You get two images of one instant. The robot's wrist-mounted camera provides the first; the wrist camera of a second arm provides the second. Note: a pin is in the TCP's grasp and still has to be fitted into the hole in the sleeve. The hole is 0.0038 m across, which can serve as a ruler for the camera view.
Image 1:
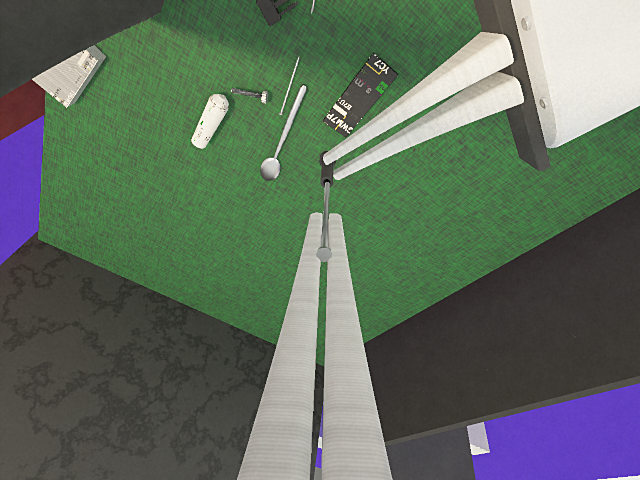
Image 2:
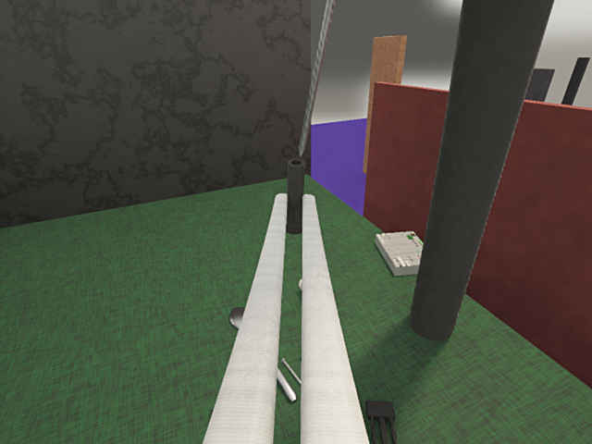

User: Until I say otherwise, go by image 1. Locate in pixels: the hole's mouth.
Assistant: x=326, y=182

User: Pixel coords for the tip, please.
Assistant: x=327, y=182

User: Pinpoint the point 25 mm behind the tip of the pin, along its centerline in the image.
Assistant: x=326, y=199

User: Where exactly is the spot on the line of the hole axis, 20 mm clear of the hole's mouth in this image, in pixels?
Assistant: x=325, y=202

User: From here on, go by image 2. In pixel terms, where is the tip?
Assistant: x=300, y=156

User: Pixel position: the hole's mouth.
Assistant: x=296, y=162

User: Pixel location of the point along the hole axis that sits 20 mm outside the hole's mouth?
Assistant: x=298, y=106

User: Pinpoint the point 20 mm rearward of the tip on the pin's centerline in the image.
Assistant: x=311, y=101

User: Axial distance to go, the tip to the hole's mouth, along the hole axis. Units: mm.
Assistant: 3 mm

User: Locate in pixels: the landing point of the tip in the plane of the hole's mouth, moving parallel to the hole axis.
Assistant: x=299, y=164

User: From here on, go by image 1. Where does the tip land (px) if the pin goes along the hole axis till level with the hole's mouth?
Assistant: x=327, y=179

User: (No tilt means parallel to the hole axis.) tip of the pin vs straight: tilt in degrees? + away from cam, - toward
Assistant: +9°

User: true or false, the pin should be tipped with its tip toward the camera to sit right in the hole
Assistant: true

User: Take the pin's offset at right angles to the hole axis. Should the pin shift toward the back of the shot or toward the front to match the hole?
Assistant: Toward the back
